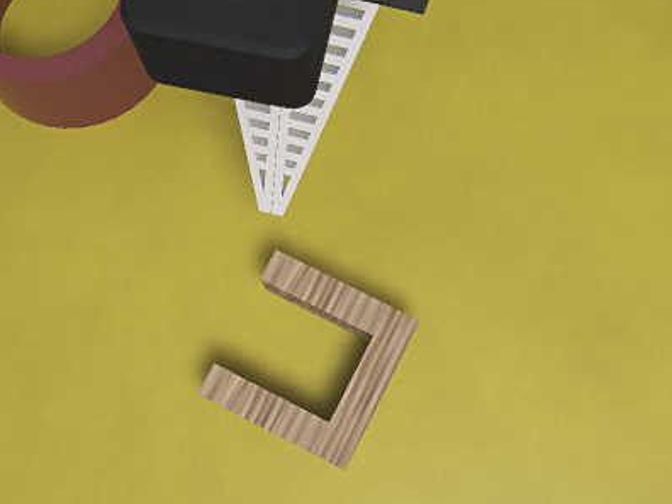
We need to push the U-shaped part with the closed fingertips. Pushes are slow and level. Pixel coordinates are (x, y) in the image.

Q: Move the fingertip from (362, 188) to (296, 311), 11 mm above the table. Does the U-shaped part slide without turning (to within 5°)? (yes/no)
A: no
